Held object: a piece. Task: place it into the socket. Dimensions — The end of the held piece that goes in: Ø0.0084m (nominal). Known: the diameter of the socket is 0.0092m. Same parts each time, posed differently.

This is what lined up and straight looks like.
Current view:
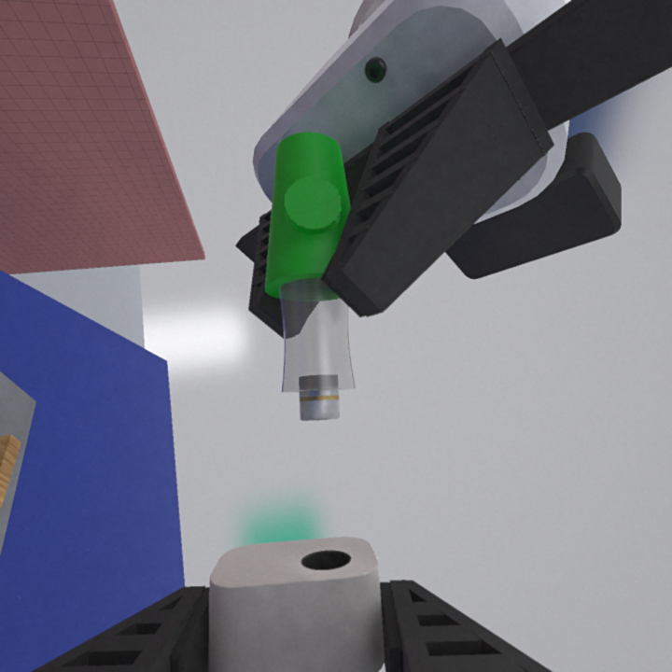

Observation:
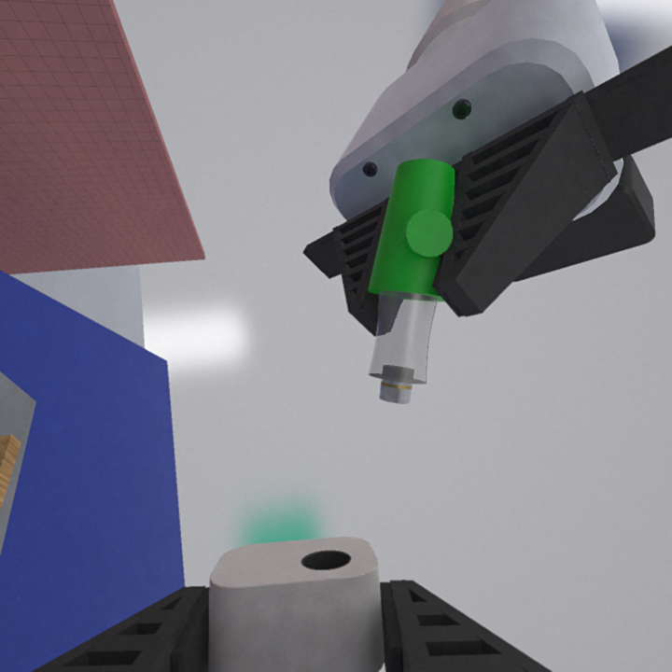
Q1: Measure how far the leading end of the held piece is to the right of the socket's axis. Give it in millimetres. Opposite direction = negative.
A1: 18

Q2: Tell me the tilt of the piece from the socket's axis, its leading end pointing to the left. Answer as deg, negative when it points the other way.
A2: 11

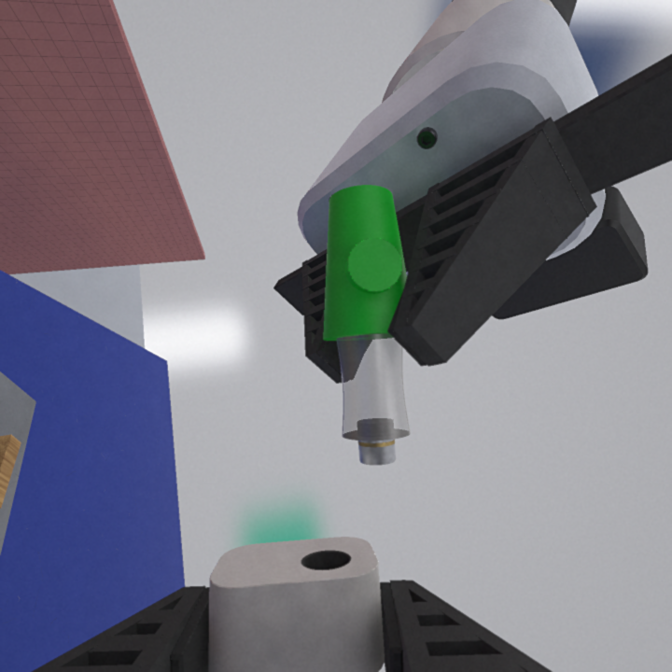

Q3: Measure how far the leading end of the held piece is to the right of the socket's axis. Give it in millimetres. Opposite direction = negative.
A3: 12

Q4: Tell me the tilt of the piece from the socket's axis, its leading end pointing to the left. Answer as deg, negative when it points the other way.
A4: 0

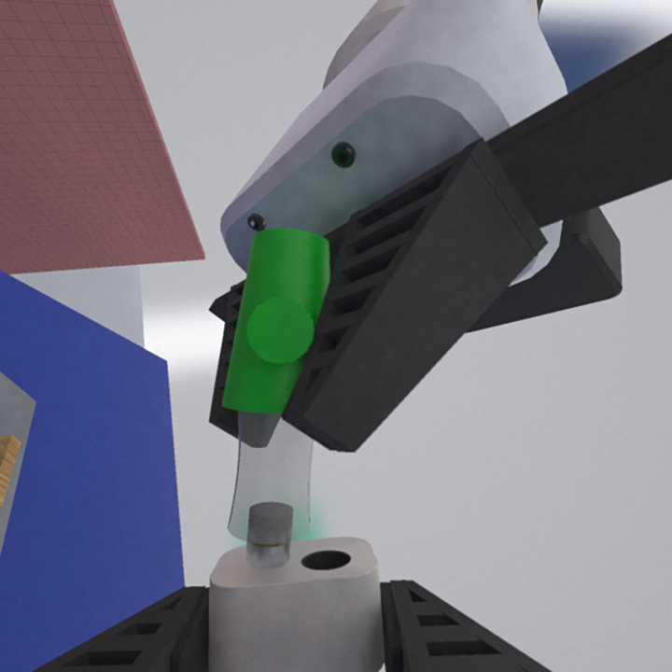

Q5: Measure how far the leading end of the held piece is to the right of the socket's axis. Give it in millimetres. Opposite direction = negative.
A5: -11

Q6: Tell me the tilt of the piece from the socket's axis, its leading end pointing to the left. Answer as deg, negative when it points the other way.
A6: 6

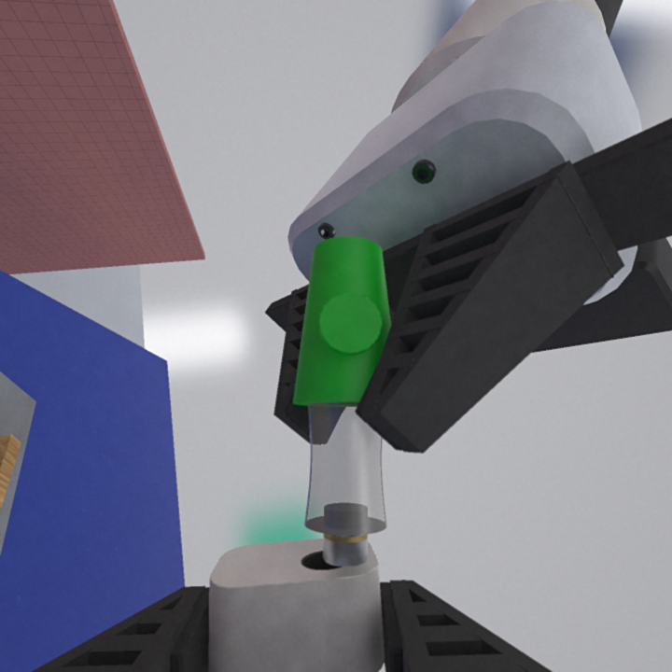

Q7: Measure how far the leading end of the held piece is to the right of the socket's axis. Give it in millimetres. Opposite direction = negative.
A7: 4

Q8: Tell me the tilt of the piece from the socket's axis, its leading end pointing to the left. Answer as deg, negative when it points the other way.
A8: 4

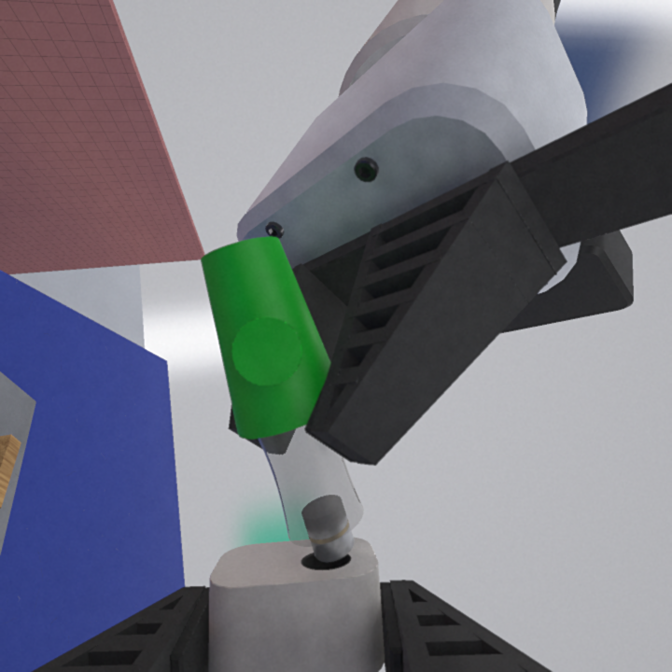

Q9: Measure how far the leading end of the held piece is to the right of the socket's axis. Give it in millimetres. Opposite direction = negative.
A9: 2

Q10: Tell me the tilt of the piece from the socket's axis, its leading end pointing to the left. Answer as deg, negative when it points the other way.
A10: -15

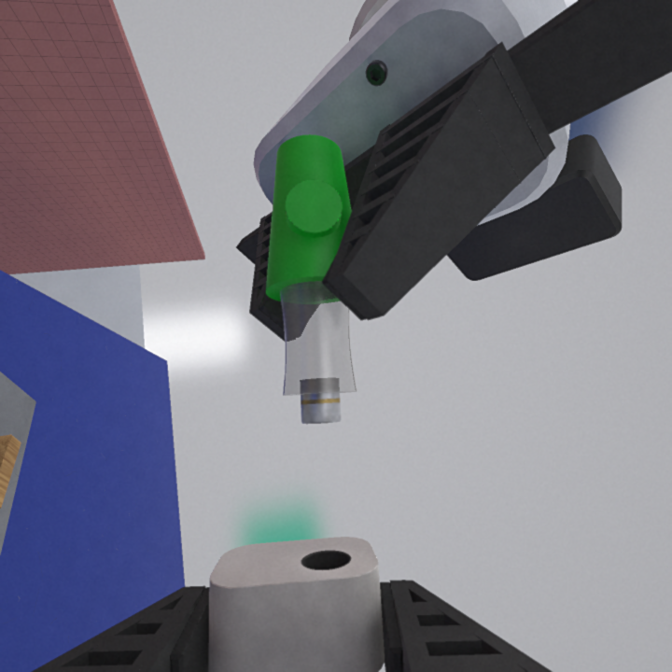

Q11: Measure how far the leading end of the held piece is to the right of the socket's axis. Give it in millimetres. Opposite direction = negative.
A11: 0

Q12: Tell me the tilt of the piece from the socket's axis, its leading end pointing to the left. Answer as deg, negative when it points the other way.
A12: 0

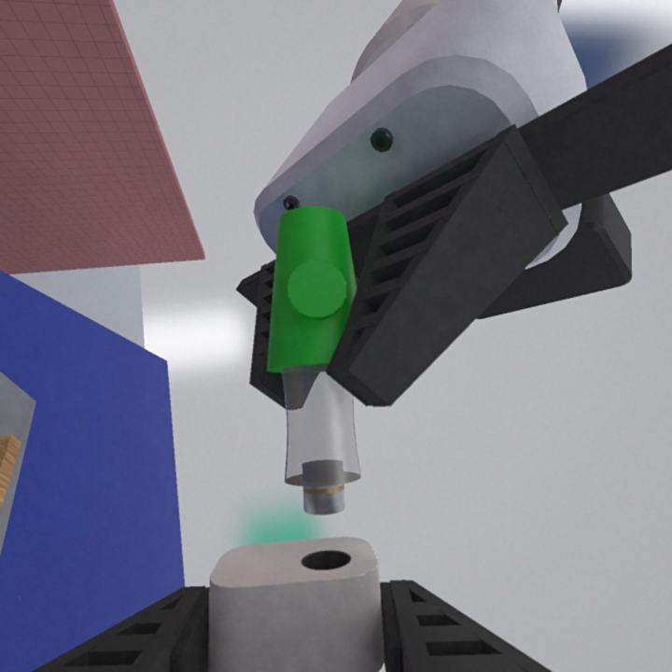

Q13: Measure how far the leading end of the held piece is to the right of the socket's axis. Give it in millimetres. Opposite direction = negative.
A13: 0

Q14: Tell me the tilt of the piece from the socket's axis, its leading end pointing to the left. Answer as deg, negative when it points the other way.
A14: 0
